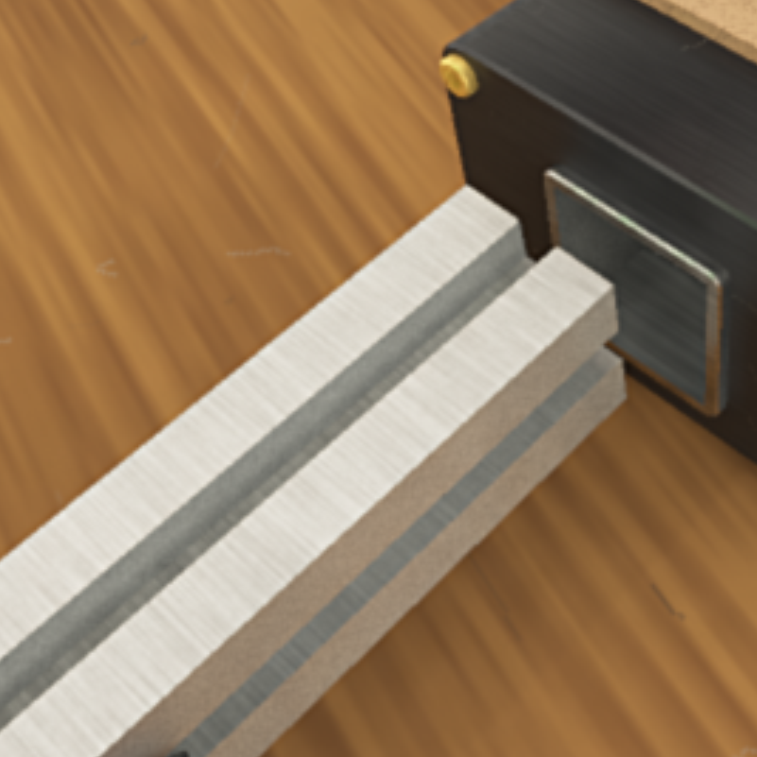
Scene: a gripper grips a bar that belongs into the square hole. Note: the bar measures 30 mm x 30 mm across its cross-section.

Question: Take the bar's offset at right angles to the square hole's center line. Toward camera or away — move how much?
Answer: 4.4 mm toward the camera.

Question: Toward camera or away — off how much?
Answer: 4.4 mm away from the camera.

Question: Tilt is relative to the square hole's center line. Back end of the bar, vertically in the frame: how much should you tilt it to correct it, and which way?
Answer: 2°, up

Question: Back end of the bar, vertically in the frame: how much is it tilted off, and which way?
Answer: 2°, down

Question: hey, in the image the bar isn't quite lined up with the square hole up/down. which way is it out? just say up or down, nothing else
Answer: up

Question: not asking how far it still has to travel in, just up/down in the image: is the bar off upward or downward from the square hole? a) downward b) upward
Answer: b

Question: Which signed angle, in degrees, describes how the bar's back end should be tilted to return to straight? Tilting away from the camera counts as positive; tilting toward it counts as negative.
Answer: -3°

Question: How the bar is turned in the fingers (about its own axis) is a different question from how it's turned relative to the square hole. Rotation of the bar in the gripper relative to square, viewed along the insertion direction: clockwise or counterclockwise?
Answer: Clockwise
